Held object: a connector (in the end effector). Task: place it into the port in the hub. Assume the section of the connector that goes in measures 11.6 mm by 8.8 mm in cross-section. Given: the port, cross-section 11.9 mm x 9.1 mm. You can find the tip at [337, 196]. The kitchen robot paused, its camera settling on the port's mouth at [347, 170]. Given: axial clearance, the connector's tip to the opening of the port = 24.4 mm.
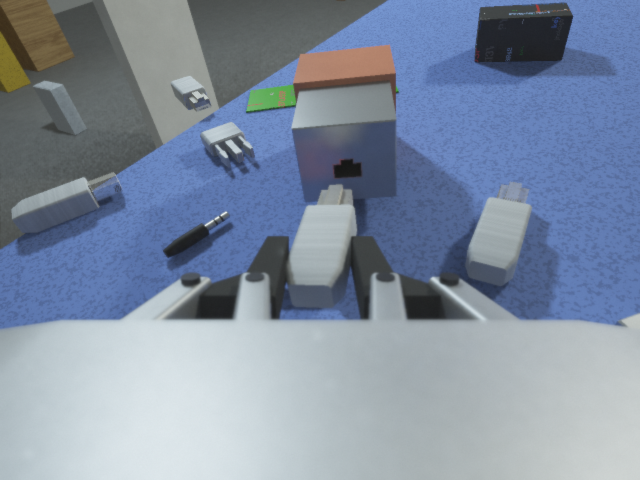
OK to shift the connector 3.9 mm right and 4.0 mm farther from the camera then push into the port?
Not yet. Swing the connector's tail end 7° right and 4° farther from the camera, pivoting on its tip. Then make that move, and slide it straight in.
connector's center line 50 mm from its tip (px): [313, 287]
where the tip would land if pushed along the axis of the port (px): [338, 162]
